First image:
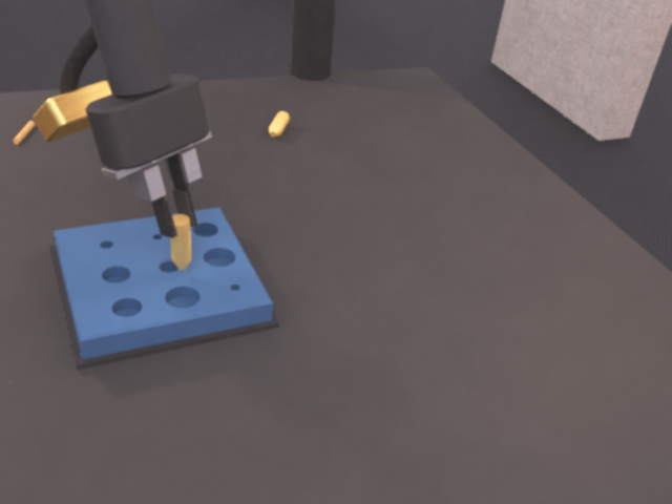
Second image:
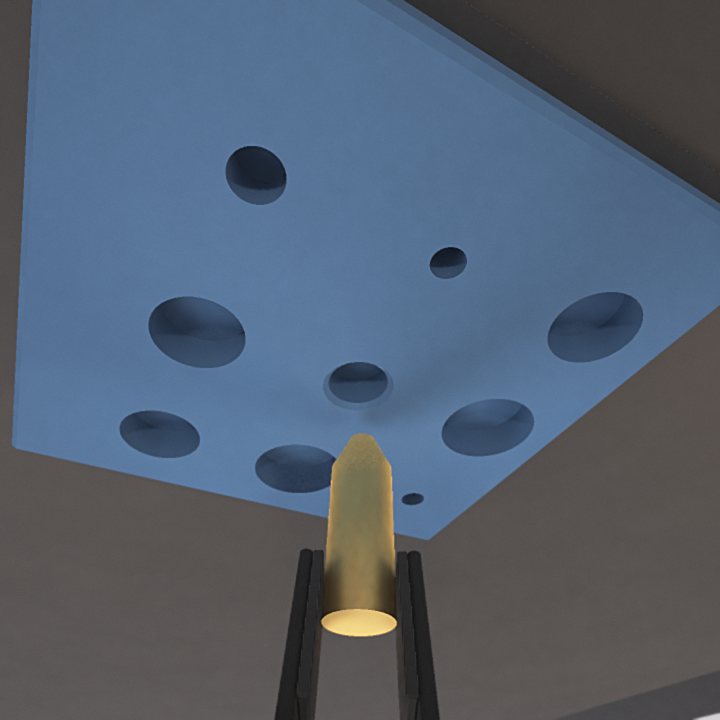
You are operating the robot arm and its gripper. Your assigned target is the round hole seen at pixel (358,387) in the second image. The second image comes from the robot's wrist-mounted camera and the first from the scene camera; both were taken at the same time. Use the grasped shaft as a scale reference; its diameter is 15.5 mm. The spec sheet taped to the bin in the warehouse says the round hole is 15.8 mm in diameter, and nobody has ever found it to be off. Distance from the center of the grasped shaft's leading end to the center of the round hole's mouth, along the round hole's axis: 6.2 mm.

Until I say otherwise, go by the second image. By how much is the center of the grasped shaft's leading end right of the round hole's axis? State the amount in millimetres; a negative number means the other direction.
1

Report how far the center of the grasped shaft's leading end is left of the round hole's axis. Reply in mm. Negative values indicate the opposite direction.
-1

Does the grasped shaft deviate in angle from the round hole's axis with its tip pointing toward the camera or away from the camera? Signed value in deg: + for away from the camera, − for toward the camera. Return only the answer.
0

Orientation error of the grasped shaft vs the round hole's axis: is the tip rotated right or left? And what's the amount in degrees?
3 deg right

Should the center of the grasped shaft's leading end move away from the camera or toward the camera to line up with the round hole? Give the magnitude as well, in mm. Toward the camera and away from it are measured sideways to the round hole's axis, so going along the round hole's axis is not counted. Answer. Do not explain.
15 mm toward

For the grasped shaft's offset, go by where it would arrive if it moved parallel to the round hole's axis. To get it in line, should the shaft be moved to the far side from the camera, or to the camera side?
To the camera side, 15 mm.

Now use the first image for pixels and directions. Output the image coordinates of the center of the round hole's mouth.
[169, 265]

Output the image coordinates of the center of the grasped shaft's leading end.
[182, 267]

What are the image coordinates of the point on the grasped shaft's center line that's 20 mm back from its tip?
[181, 247]

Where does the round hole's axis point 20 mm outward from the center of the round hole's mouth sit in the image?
[168, 245]

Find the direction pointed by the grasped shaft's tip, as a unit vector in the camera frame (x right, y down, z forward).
[-0.07, 0.79, 0.61]

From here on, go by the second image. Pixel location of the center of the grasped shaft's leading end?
[362, 441]

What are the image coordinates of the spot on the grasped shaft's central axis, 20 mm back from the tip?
[361, 507]

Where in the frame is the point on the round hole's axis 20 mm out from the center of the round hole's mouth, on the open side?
[360, 449]

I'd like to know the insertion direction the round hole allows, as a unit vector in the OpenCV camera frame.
[-0.03, -0.68, 0.73]

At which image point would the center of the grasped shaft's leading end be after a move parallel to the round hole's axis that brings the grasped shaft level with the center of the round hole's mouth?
[361, 423]

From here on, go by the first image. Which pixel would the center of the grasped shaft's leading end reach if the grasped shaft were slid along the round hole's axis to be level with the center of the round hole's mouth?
[182, 273]
